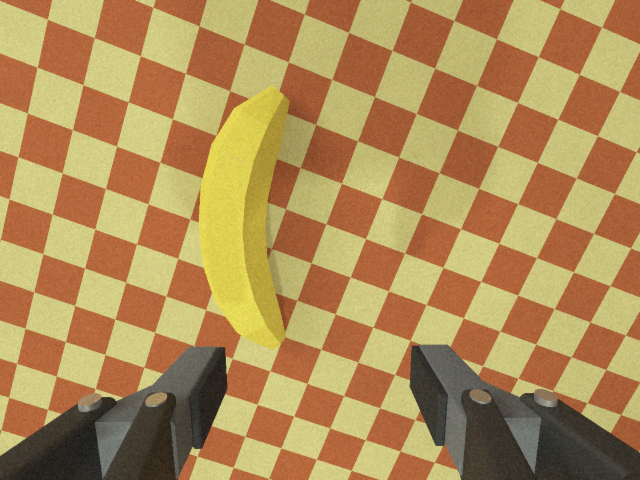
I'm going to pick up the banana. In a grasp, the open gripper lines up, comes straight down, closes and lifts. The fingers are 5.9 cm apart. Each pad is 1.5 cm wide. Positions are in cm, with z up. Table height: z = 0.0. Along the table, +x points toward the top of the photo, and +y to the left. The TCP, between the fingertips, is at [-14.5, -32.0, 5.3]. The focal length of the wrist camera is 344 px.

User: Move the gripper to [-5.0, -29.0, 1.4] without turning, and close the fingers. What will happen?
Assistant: It slips out as the fingers close.
